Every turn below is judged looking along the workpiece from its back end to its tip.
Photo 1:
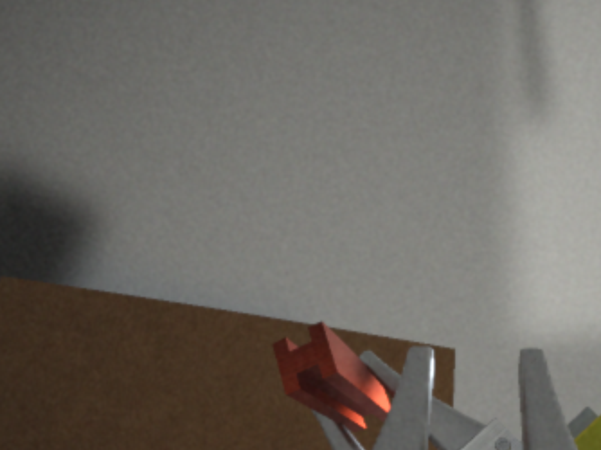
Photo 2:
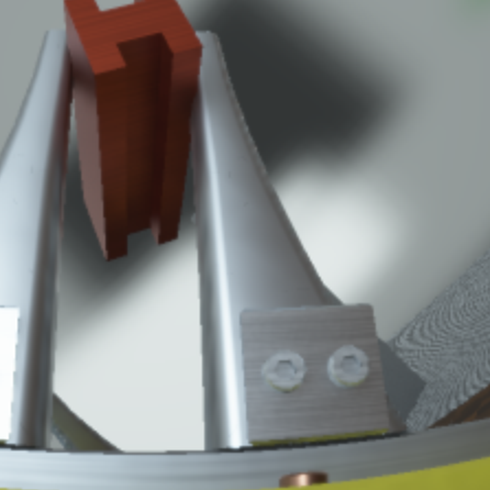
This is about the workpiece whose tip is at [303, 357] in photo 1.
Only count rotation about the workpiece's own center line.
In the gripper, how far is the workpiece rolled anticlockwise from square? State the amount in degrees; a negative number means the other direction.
+20

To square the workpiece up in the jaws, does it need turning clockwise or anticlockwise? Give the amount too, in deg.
Clockwise, 20°
